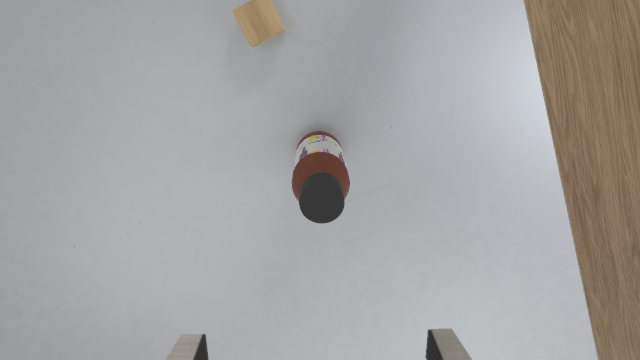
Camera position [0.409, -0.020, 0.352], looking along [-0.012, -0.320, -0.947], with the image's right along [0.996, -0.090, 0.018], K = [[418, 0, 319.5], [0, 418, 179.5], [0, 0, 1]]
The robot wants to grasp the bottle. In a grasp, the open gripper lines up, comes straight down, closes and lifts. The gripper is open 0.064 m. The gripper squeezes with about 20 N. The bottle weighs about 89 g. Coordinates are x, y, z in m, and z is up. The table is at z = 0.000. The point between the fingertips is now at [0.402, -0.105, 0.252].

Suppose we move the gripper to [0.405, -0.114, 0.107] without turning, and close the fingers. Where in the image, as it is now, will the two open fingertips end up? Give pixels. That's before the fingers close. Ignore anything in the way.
[268, 197] and [370, 195]

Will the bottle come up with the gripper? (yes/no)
yes

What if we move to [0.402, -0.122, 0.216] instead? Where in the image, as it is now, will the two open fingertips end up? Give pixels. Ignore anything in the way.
[237, 318] and [402, 315]

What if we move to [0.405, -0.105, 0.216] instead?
[236, 279] and [407, 276]

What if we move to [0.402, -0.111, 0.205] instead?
[237, 277] and [396, 274]

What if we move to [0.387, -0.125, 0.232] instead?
[187, 358] and [368, 354]
